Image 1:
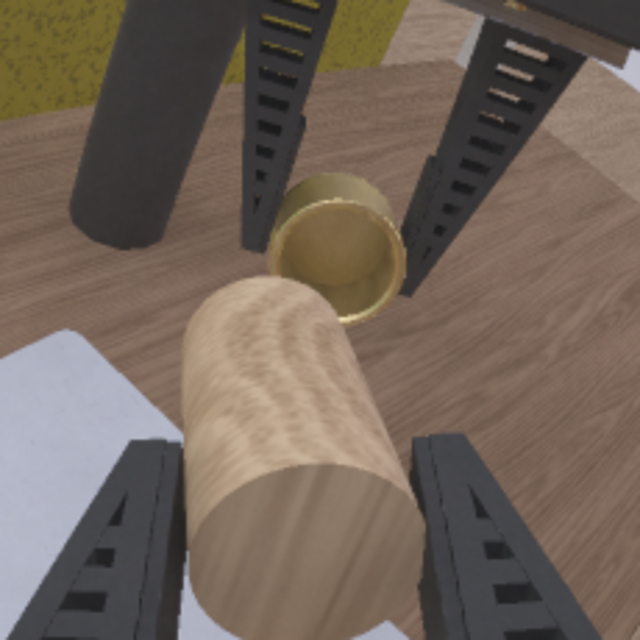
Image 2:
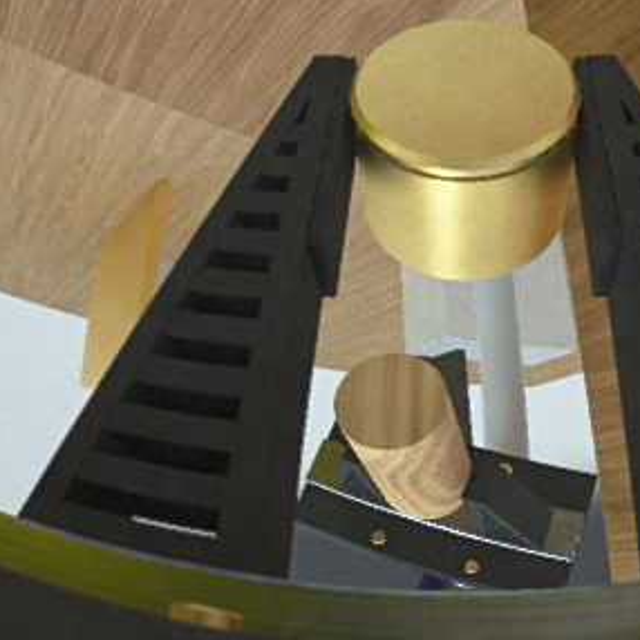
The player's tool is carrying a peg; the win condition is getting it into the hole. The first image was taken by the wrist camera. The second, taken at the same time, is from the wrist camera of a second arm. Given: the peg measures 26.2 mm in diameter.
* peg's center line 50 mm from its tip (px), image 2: (426, 476)
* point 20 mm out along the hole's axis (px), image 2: (465, 270)
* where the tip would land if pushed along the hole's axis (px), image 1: (274, 222)
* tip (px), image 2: (389, 400)
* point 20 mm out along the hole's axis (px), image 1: (341, 300)

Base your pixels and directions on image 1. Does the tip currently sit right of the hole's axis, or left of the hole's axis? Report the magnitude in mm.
left, 14.2 mm

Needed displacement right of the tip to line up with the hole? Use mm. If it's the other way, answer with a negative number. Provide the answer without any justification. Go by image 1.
+14.2
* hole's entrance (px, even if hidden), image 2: (465, 200)

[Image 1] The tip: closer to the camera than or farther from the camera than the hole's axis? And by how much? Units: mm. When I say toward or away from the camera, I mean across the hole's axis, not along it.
closer, 11.0 mm

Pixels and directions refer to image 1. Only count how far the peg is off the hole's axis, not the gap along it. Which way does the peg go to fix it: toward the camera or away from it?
Away from the camera, 11.0 mm.

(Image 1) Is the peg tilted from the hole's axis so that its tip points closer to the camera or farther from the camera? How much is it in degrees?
farther, 1 degree
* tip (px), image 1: (264, 353)
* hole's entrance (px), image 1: (337, 266)
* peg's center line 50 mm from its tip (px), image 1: (307, 553)
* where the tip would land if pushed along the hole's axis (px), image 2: (356, 226)

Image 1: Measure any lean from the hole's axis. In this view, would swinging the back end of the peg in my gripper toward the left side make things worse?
No

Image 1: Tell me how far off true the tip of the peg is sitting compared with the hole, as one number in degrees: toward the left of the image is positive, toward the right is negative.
7°
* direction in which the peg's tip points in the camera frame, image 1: [-0.12, -0.41, 0.91]

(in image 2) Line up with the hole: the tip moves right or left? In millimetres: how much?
right, 17.5 mm

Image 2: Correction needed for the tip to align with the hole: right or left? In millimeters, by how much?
right, 17.5 mm

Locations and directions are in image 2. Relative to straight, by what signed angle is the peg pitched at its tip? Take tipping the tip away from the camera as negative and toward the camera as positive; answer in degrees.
-4°

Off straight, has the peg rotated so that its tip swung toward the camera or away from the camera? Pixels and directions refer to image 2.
Away from the camera
